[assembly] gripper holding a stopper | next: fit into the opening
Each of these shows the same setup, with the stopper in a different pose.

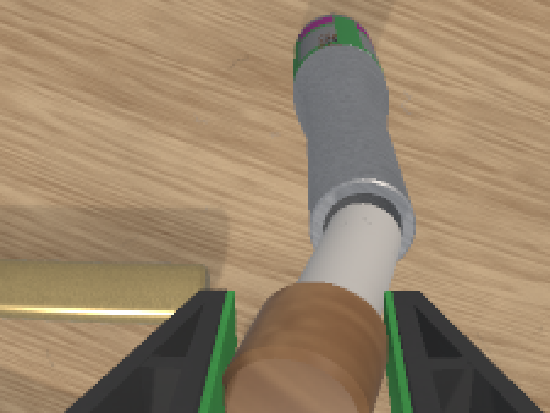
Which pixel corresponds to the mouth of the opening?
[362, 229]

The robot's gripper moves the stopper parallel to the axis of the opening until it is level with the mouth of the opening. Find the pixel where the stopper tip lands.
[362, 229]

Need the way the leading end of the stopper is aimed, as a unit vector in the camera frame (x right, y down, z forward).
[0.23, -0.25, 0.94]

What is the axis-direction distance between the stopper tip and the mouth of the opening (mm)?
2.7 mm

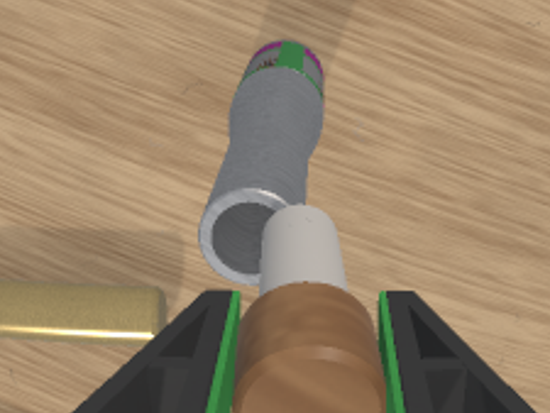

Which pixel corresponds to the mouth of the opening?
[250, 239]

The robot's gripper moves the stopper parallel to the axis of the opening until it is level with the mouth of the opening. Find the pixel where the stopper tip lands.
[300, 233]

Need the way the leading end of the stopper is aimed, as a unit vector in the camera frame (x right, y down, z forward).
[-0.05, -0.23, 0.97]

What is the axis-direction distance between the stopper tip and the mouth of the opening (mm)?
2.1 mm
